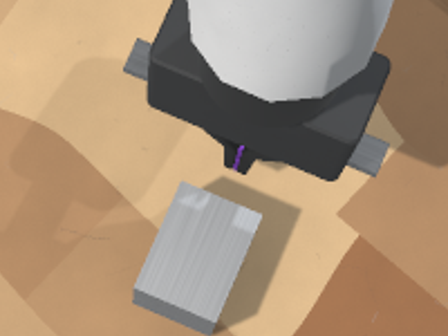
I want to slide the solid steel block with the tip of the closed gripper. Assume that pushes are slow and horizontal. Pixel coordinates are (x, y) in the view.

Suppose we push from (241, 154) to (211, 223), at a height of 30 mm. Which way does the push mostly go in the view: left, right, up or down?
down

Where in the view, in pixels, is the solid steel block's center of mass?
(196, 260)

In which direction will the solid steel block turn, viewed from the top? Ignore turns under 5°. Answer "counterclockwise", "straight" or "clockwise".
straight
